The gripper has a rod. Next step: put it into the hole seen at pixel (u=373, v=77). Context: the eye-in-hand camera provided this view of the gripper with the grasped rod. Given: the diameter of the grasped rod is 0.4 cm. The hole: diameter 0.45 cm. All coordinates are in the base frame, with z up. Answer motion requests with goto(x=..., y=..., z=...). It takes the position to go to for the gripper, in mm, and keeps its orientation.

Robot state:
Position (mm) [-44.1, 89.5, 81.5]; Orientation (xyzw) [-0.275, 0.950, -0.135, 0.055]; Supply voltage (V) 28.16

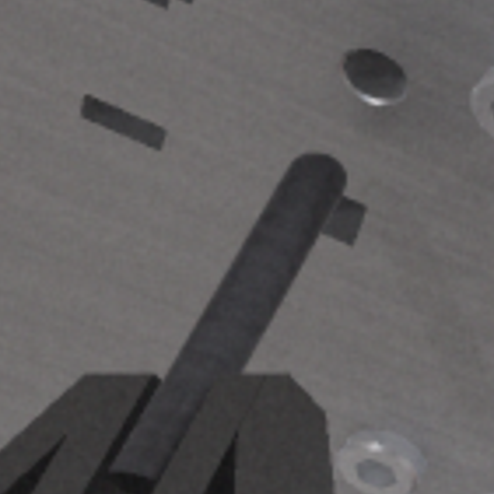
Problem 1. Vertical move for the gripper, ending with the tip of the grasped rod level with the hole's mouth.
goto(x=-44.1, y=89.5, z=78.3)

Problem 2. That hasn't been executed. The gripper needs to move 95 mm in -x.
goto(x=-139.1, y=89.5, z=81.5)
